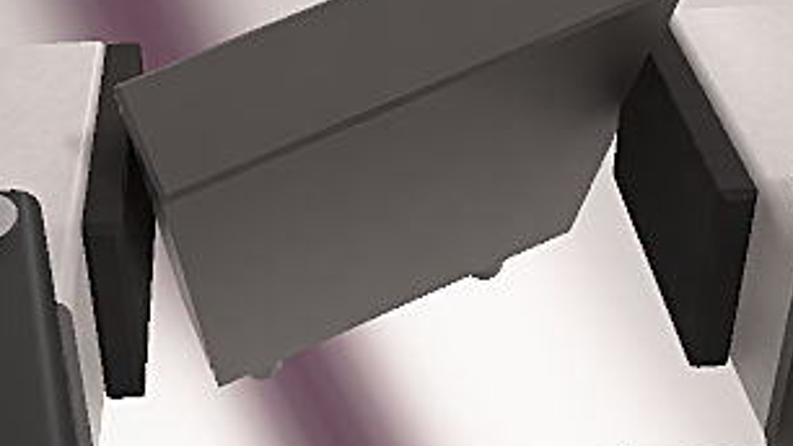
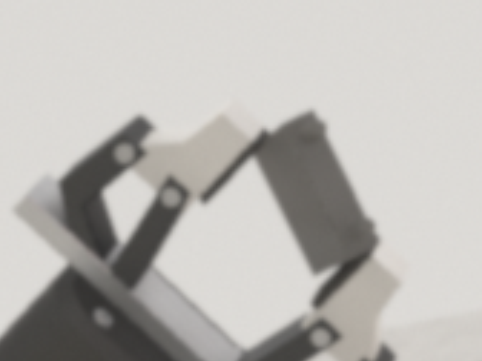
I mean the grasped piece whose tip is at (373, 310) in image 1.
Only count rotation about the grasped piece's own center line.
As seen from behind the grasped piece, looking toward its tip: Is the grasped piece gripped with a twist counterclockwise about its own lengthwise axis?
Yes
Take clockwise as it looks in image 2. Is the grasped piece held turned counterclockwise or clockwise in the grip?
Clockwise
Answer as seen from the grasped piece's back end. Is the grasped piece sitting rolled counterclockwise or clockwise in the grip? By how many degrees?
21 deg counterclockwise
